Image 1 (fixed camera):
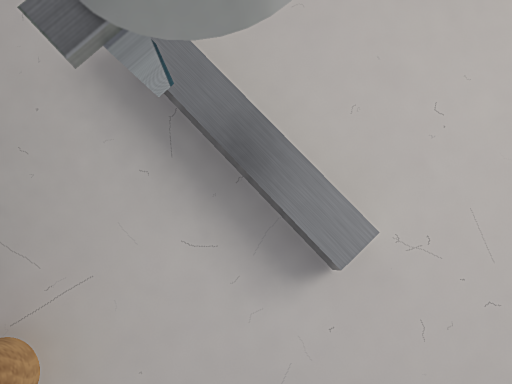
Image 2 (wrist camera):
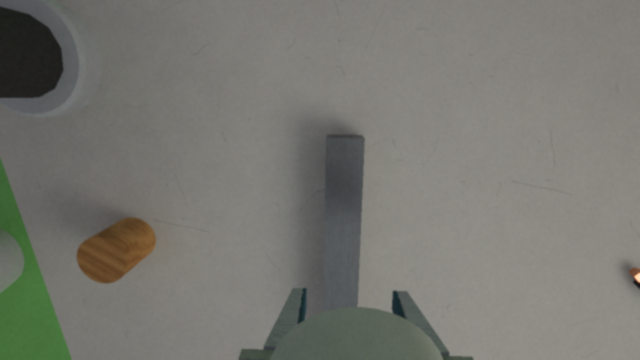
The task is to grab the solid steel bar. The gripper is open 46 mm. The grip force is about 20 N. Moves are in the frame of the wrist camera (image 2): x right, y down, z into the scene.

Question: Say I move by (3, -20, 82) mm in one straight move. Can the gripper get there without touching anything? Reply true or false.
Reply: true

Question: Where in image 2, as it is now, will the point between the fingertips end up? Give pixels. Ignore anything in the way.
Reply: (344, 235)

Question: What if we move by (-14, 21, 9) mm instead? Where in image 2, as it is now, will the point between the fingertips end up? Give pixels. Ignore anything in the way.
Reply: (323, 329)

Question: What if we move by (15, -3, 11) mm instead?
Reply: (373, 286)
